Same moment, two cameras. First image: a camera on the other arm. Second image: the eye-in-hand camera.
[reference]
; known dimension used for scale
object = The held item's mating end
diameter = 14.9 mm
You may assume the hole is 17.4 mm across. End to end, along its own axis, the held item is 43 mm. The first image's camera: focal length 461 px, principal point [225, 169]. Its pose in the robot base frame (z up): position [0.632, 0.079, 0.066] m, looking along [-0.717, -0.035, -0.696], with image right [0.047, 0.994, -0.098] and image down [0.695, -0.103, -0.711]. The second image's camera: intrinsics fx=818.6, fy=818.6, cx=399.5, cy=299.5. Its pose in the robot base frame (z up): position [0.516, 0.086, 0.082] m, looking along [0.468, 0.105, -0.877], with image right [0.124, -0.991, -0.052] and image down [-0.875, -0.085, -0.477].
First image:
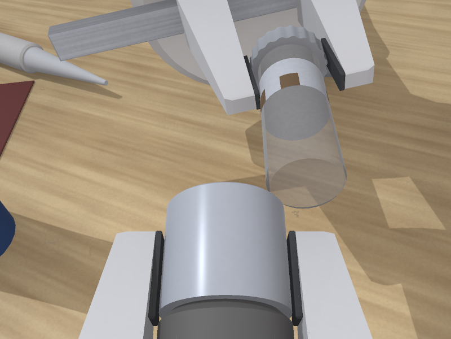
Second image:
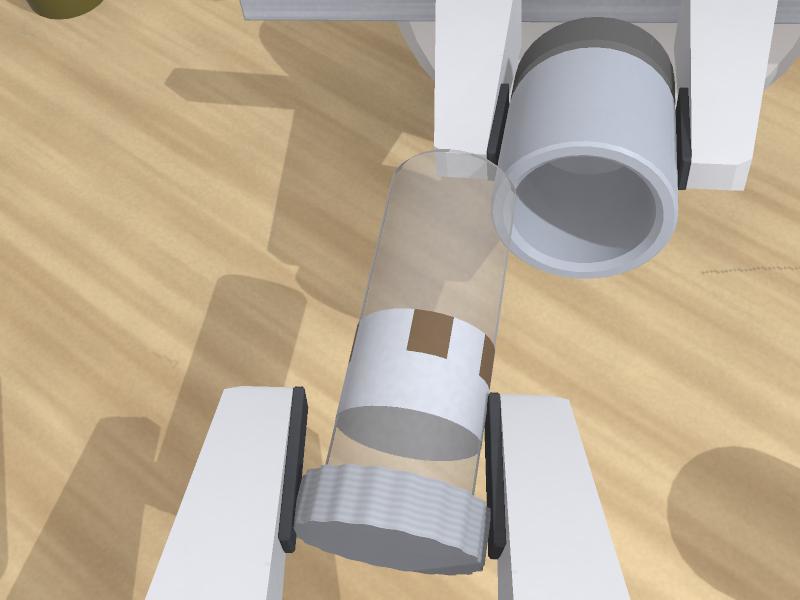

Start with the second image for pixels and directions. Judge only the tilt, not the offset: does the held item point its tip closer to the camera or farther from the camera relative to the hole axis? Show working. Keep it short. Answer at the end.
Tip at [454, 185]
30 mm back along its center line: [410, 423]
If it were straight, that would be at [405, 391]
The difference has a component of 36.7 px farther from the camera
At about 5.66 px/mm, that's 36.7 / 5.66 = 6.5 mm
Its rear end leans asin(6.5 / 30) = 13° that way, so its tip points closer to the camera
Answer: Closer

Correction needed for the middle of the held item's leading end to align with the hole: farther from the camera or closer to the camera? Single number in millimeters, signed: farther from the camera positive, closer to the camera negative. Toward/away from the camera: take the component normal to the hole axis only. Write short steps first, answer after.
The second image: tip at [454, 185], hole at [581, 217]
The first image: tip at [306, 184], hole at [225, 211]
Let g be the gap along the axis, d the offset away from the second image's camera, and s the offset to the right in the second image
s ≈ -15.5 mm
In the second image it looks -2.8 mm out along the axis: 0.67 g + 0.73 d + 0.08 s = -2.8
In the first image it looks 4.8 mm out along the axis: 0.89 g - 0.46 d - 0.05 s = 4.8
Solving: g = 2.3 mm, d = -4.3 mm
Answer: 4.3
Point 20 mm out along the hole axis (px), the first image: [225, 128]
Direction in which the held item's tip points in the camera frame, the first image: [-0.01, 0.70, -0.71]
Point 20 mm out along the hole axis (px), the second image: [570, 345]
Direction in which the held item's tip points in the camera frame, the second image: [0.18, -0.87, 0.47]
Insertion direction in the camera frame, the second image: [0.20, -0.74, 0.64]
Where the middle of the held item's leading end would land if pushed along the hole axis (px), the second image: [457, 173]
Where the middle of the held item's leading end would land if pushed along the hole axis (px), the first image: [307, 195]
